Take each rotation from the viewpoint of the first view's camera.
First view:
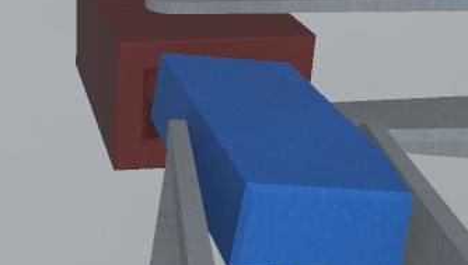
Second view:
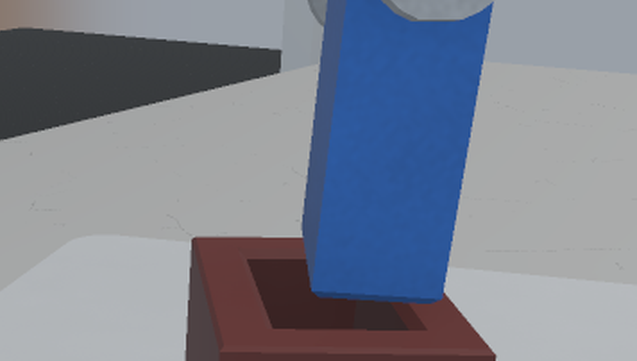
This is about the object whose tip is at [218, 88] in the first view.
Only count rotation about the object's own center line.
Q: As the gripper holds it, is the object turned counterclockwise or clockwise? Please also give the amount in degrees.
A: clockwise, 6°
